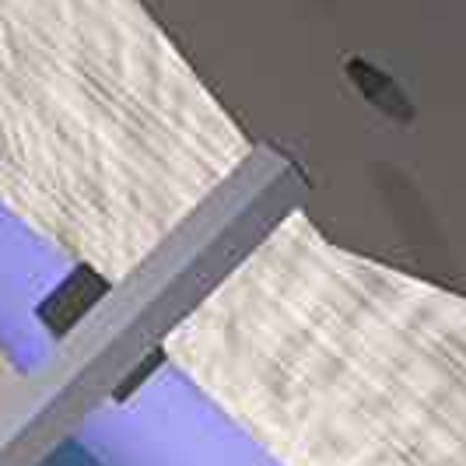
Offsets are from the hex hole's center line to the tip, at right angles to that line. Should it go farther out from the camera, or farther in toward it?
Farther in toward the camera, 3.3 mm.
